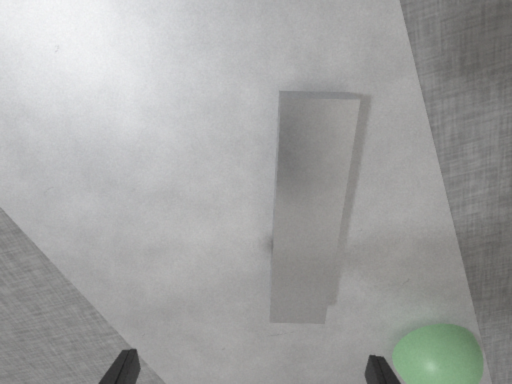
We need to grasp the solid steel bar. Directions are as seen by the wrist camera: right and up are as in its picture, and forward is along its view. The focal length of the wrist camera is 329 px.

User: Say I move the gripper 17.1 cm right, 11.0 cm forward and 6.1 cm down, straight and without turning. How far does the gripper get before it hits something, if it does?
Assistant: About 18.8 cm
